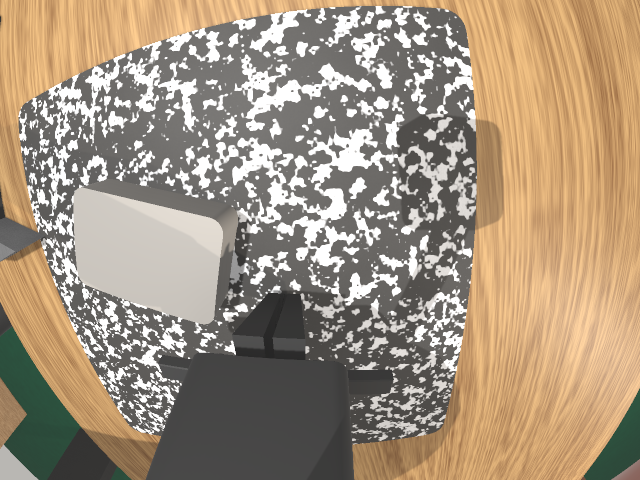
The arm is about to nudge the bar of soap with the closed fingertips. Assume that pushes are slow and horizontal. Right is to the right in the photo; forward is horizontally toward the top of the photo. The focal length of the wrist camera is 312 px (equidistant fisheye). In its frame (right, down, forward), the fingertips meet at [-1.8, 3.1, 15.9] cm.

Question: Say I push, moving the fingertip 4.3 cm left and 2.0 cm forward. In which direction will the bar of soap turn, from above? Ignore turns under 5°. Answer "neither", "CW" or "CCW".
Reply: neither

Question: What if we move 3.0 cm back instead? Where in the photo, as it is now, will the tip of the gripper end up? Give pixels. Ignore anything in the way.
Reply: [287, 345]

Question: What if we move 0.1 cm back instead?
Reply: [285, 302]

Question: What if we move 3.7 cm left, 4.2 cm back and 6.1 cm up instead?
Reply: [198, 438]
